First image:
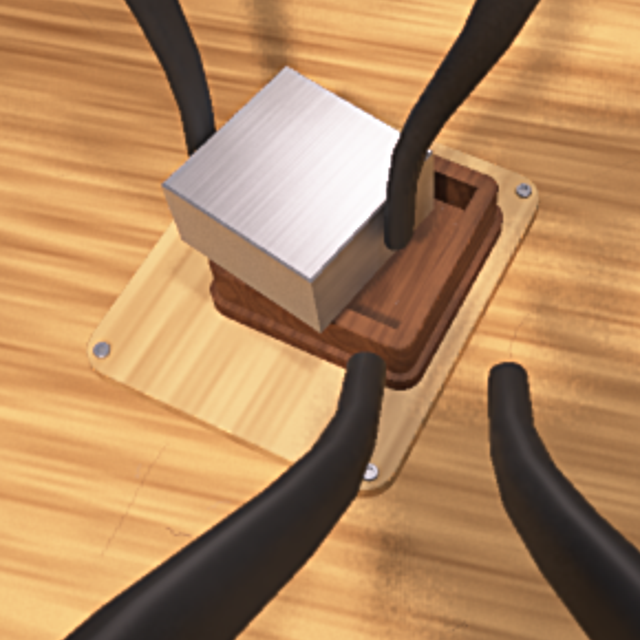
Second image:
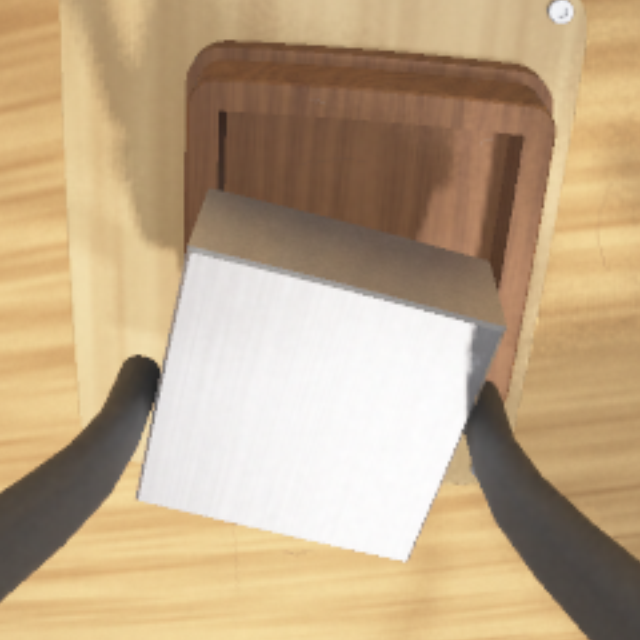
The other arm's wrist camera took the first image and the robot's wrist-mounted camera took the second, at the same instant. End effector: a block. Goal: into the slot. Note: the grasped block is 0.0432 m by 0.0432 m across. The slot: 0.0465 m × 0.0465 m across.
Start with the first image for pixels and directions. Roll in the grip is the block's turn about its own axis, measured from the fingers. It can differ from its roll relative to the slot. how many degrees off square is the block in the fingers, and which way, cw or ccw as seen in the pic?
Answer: 11° cw
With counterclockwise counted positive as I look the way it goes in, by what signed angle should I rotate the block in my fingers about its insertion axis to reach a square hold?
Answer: 11°
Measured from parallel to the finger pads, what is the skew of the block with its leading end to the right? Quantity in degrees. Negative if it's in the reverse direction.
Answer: 1
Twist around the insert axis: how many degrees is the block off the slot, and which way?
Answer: 11°, clockwise
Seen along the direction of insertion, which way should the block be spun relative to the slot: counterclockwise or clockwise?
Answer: It should be spun counterclockwise.
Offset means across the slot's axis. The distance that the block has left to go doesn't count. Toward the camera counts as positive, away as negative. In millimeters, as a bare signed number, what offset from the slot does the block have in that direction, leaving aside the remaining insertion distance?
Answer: 5.6
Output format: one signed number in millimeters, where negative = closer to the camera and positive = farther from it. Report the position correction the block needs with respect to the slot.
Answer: 5.6
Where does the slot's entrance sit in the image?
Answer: (355, 222)
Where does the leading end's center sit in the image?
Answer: (308, 225)
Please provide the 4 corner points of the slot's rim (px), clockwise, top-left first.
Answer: (318, 125), (478, 187), (397, 329), (229, 258)
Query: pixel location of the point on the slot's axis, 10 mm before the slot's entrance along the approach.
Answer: (353, 198)
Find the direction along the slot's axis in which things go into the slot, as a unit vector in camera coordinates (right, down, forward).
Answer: [0.01, 0.42, 0.91]
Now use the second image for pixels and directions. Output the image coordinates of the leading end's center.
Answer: (314, 343)
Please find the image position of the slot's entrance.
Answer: (360, 258)
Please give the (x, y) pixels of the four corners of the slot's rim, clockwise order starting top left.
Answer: (219, 111), (524, 135), (481, 390), (213, 371)
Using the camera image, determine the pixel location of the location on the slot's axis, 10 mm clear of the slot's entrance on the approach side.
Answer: (361, 286)
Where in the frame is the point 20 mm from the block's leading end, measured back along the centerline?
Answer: (309, 413)
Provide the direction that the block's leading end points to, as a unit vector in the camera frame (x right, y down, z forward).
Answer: [0.06, -0.56, 0.82]
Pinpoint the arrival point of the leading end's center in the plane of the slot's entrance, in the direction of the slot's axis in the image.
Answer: (315, 316)
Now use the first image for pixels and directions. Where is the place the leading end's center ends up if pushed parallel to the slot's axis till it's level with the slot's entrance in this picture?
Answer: (312, 246)
